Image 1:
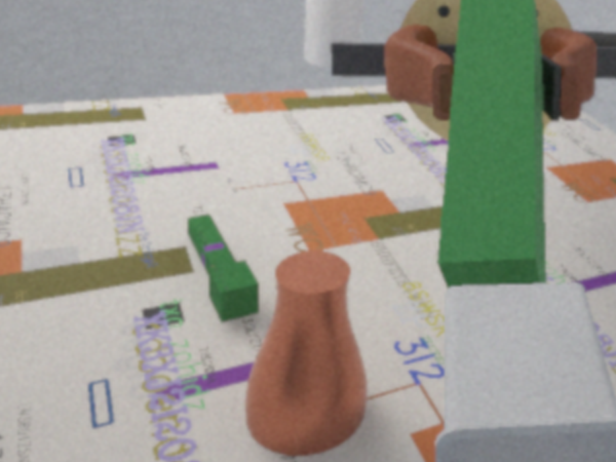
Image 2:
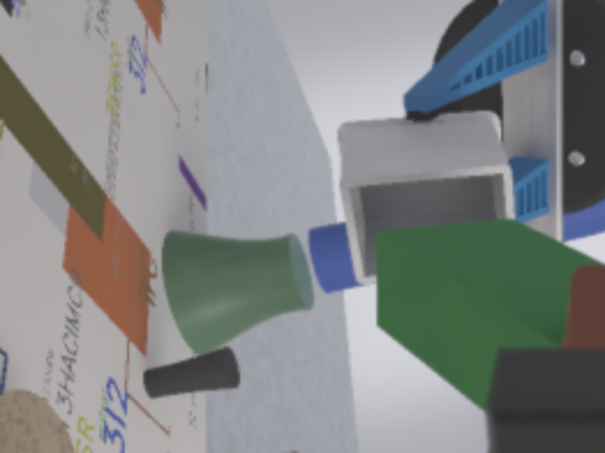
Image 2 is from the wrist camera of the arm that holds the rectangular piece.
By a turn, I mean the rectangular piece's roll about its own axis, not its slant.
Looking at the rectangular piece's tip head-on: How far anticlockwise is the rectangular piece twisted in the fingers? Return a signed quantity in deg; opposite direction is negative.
11

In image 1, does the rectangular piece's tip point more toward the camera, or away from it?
toward
